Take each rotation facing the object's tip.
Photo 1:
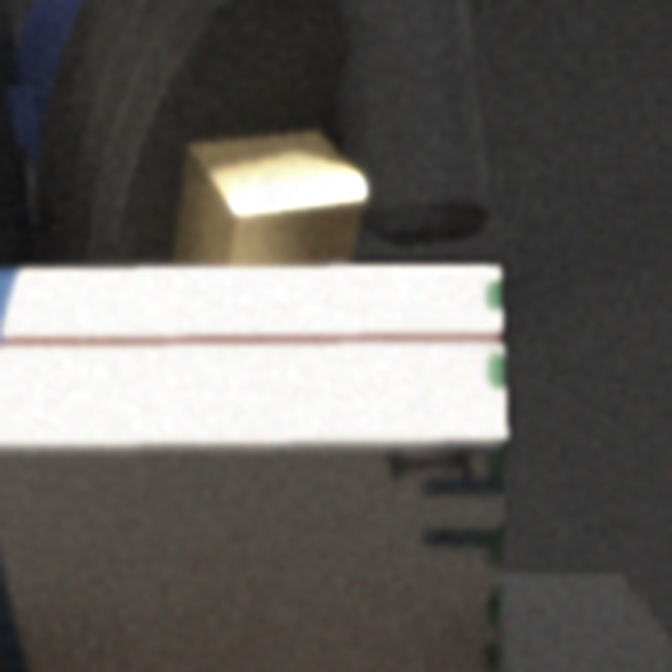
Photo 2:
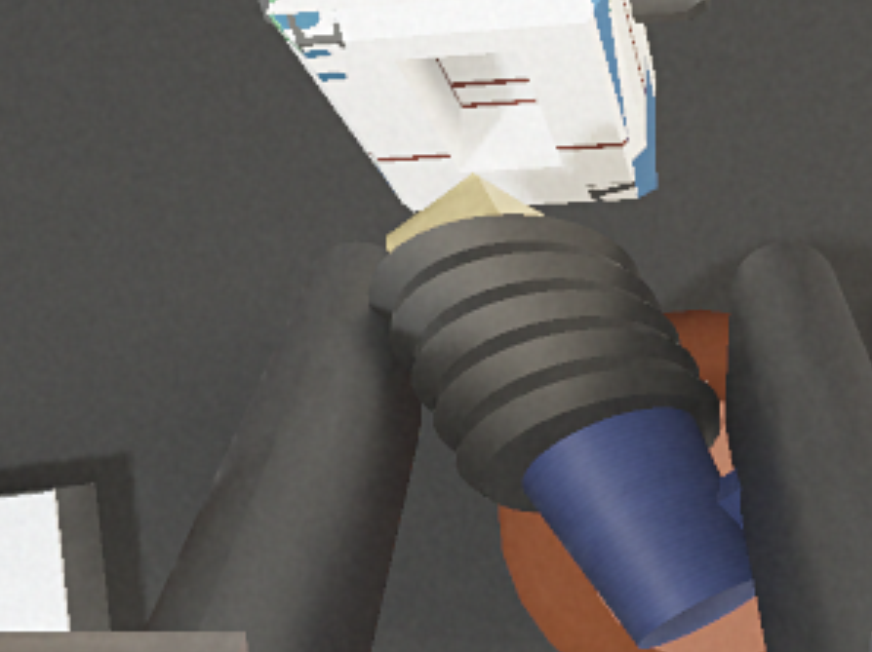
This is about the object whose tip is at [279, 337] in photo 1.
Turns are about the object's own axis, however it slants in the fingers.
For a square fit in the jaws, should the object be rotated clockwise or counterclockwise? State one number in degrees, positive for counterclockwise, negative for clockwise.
23
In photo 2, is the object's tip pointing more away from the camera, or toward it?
Away
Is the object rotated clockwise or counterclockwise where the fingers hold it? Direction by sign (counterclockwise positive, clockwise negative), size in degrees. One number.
-23
